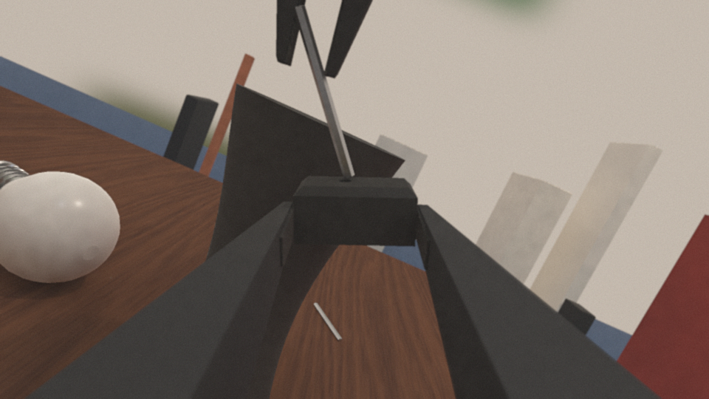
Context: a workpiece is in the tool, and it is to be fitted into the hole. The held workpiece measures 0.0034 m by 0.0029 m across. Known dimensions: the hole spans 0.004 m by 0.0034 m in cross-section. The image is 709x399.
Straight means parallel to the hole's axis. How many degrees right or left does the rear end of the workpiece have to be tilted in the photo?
17° right.

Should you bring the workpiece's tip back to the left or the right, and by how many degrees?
The left, 17°

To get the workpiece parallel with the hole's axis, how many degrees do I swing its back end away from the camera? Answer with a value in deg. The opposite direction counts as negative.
2

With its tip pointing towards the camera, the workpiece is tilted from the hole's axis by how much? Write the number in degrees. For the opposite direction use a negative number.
-2

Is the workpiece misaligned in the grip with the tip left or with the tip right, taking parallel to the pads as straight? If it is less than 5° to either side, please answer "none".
right

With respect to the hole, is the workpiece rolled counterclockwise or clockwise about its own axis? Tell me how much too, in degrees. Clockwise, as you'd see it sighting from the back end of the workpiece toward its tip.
Can't tell exactly from this view: somewhere between 33° clockwise and 9° counterclockwise. I'd look again from closer, or from another side.

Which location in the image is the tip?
(349, 176)

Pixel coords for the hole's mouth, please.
(345, 180)

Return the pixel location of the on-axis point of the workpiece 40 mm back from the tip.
(307, 37)

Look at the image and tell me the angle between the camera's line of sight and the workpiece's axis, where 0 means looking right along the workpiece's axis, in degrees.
77°

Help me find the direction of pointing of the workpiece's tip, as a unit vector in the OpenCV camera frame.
[0.28, 0.92, 0.28]

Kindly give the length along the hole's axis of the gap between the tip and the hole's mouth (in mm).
0.5 mm

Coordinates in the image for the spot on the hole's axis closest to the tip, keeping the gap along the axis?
(345, 179)

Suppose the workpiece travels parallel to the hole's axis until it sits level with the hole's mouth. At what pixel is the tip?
(349, 178)
